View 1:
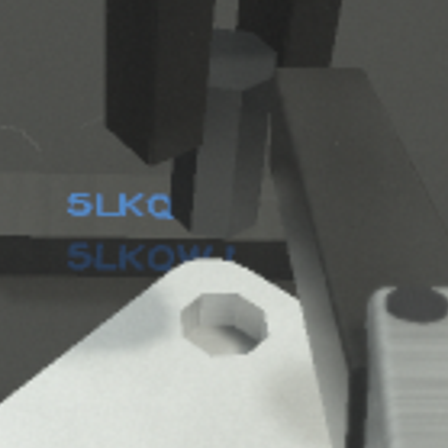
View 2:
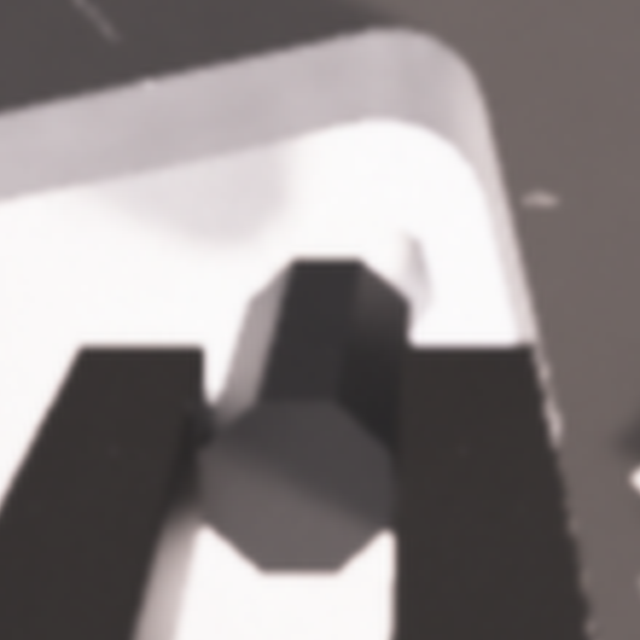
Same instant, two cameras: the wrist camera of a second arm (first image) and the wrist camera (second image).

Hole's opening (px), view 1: (224,323)
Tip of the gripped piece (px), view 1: (214,206)
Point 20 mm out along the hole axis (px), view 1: (234,227)
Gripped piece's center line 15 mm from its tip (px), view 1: (221,129)
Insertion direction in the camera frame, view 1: [-0.04, 0.79, 0.61]
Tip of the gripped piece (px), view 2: (329,333)
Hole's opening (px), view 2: (354,285)
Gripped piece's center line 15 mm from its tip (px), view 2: (313,412)
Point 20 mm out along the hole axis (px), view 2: (343,371)
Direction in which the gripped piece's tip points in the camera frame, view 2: [0.03, -0.38, 0.93]
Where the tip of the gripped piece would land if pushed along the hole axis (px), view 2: (342,242)
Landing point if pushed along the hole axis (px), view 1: (204,311)

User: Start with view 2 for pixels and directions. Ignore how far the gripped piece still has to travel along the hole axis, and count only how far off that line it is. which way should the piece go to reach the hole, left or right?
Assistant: right

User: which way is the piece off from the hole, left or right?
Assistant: left

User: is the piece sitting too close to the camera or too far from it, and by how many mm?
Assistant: too close to the camera, 3.6 mm

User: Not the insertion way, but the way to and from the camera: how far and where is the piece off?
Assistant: 3.6 mm too close to the camera

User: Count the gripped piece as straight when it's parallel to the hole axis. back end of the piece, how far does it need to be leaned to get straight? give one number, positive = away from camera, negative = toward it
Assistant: -2°
